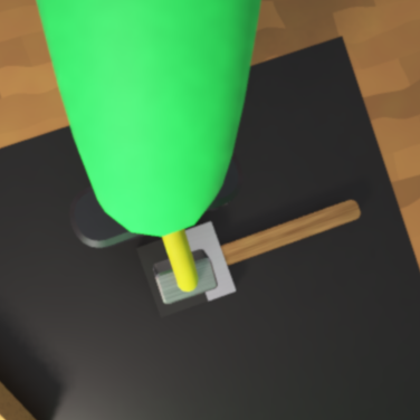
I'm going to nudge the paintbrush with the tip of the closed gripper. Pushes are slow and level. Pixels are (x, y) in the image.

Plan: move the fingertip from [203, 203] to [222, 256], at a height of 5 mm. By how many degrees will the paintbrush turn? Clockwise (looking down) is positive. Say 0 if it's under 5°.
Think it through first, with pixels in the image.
In the image, it goes mostly down.
The center of mass is at [222, 256].
The push's line passes through the center of mass.
Pushing down, through the center of mass, slides it with almost no turn.
Answer: 0
